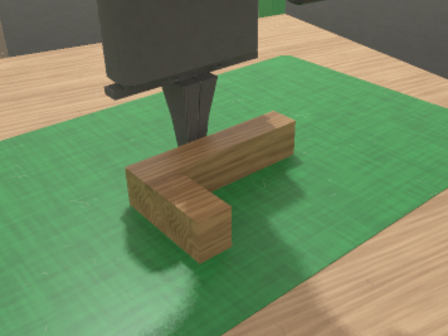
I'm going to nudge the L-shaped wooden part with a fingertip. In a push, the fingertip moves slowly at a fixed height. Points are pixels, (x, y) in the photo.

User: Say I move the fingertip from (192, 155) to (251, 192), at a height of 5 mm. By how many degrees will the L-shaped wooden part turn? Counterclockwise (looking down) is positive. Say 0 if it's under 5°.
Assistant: -31
